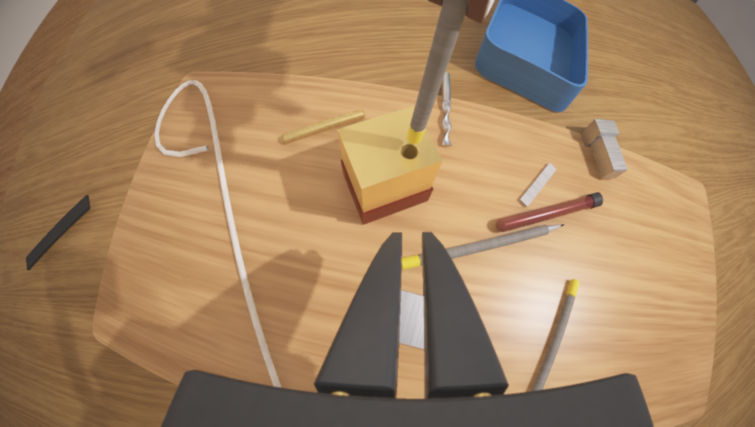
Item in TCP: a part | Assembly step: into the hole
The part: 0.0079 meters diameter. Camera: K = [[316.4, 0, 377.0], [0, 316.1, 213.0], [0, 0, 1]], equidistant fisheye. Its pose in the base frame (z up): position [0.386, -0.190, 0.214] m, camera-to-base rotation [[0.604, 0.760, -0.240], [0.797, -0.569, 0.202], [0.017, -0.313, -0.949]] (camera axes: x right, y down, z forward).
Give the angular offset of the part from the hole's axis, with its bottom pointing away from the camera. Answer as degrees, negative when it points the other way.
1
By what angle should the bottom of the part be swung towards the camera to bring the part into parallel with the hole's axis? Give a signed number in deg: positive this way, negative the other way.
1
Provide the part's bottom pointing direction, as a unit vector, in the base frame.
[-0.04, -0.02, -1.00]
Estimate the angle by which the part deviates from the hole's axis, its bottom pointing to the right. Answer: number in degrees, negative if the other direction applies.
-3
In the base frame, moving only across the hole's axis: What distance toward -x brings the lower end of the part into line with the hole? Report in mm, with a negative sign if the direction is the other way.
-1.0
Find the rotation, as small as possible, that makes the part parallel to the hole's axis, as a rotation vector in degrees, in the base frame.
[1, -2, 0]
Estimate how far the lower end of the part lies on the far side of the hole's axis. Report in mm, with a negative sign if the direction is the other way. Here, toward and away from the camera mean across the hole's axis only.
2.6
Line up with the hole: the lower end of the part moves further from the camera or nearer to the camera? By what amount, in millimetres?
2.6 mm nearer
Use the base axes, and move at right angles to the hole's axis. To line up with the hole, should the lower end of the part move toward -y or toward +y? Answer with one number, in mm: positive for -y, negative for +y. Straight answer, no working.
2.5
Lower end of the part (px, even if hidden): (413, 138)
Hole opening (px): (409, 150)
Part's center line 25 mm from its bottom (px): (422, 112)
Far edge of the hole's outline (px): (411, 143)
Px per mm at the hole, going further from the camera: 1.5
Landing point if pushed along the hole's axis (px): (411, 147)
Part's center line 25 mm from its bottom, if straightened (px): (419, 110)
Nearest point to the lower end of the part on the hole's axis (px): (411, 142)
